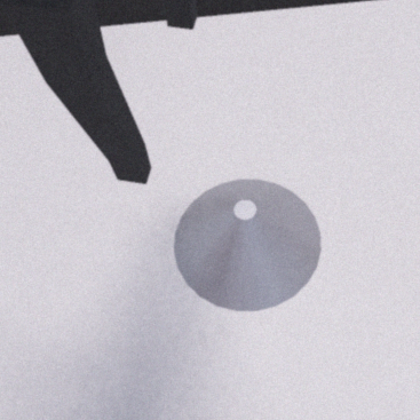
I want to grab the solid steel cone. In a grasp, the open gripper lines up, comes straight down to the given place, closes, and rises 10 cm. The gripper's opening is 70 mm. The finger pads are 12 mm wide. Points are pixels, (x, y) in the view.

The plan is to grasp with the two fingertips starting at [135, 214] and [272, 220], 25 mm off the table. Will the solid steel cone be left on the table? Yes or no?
Yes
